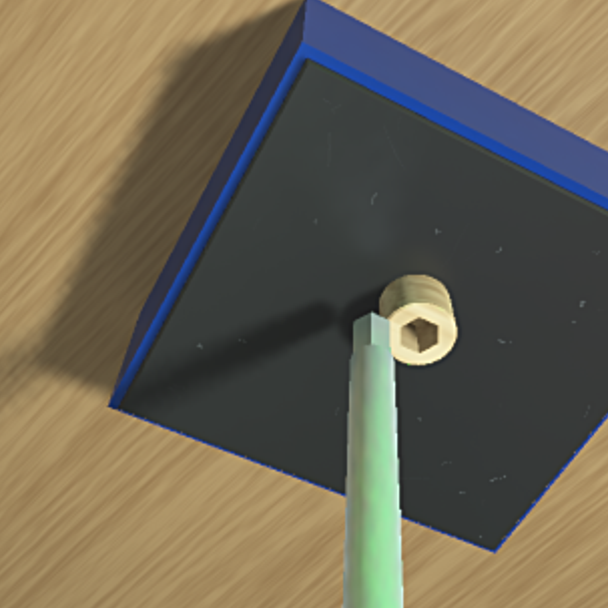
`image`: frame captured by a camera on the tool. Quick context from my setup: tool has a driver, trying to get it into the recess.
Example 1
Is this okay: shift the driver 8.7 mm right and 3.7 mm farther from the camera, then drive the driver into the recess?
No. Swing the driver's back end 2.3° right, pivoting on its tip. Then make that move, and push it straight in.
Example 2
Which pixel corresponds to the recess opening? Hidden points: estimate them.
(419, 335)
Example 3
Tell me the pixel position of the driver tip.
(371, 328)
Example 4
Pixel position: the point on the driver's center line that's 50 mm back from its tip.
(372, 550)
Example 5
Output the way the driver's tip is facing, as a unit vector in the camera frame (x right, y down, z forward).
[0.00, -0.44, 0.90]
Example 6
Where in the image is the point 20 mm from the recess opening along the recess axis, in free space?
(430, 406)
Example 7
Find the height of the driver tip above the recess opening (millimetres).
1.2 mm
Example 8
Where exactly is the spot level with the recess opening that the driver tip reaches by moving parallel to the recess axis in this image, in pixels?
(371, 324)
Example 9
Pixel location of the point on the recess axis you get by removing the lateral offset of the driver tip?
(419, 339)
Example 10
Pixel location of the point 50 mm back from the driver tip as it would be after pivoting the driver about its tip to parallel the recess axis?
(387, 545)
